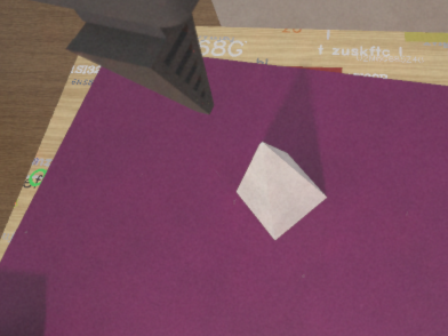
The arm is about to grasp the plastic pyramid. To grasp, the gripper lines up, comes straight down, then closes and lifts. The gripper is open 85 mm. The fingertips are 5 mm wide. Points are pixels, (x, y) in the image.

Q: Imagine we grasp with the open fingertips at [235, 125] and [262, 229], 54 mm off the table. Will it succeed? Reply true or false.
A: false
